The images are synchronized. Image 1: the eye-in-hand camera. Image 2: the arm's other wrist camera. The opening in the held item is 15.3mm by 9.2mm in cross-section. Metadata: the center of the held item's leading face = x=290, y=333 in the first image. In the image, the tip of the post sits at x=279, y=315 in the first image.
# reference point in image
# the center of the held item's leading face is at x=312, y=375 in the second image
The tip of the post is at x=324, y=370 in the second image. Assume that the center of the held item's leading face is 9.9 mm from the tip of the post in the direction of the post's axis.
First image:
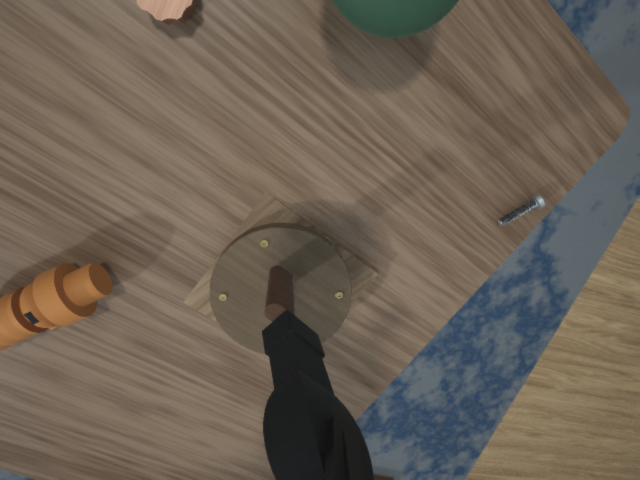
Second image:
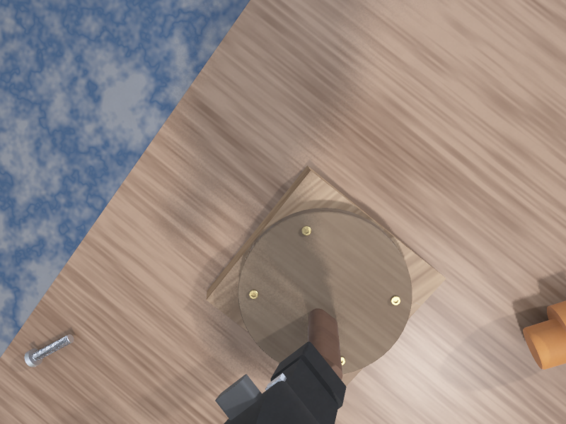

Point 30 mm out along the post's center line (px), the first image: x=278, y=354
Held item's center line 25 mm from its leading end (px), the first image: x=300, y=374
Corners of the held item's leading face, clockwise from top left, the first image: x=260, y=331, x=286, y=308, x=319, y=335, x=293, y=356
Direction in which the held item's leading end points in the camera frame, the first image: [-0.23, -0.42, 0.88]
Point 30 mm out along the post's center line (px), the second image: x=326, y=418
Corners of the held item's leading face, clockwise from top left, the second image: x=277, y=364, x=309, y=340, x=347, y=387, x=315, y=410
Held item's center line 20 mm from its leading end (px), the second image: x=302, y=400
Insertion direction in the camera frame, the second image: [0.07, -0.20, 0.98]
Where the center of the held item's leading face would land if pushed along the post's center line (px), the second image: x=312, y=362
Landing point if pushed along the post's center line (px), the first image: x=290, y=321

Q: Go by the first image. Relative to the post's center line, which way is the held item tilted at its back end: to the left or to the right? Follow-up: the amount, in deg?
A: 9° right

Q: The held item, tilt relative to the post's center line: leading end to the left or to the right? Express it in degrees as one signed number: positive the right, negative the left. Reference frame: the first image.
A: -9

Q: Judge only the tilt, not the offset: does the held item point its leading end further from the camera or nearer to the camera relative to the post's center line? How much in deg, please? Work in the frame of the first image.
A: 7° nearer

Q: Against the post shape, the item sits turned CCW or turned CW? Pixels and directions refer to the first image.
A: CW

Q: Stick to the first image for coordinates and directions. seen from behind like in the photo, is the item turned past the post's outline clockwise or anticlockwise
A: clockwise

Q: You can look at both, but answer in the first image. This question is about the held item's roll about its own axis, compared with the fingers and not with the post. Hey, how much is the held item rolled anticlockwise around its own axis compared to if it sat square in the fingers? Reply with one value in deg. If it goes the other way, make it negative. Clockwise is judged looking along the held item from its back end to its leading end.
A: -11

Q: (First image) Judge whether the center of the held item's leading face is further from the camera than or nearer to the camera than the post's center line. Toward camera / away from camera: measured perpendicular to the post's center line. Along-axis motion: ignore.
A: Further

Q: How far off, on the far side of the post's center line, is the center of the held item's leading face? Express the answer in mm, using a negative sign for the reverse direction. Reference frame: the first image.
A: 3.1

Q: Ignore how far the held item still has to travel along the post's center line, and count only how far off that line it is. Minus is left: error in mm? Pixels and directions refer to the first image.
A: 4.8 mm

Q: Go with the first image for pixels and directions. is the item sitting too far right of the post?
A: yes
